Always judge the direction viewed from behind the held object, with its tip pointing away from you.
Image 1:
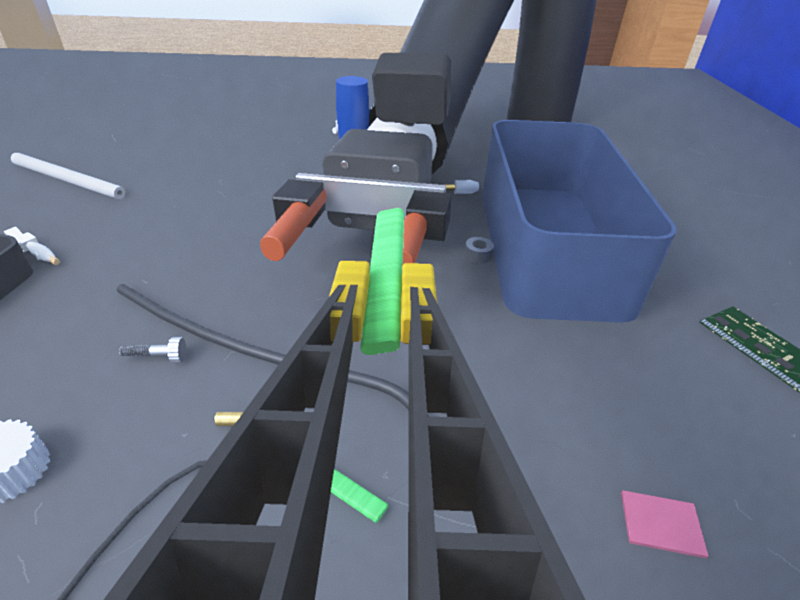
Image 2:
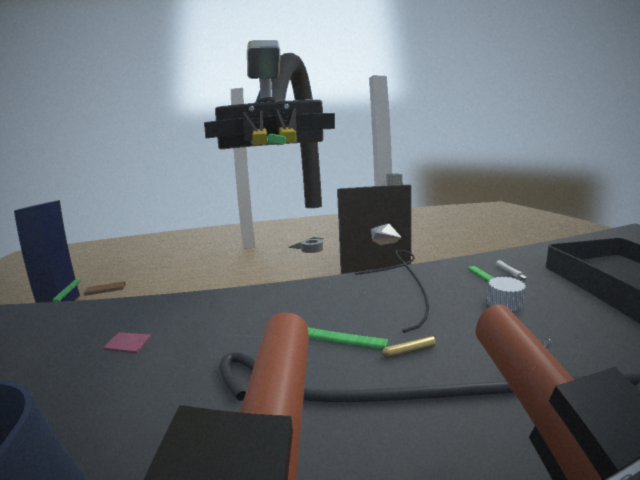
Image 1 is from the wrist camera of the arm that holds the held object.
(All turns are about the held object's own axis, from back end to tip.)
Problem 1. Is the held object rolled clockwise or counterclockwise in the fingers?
counterclockwise
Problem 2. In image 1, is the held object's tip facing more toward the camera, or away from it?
away
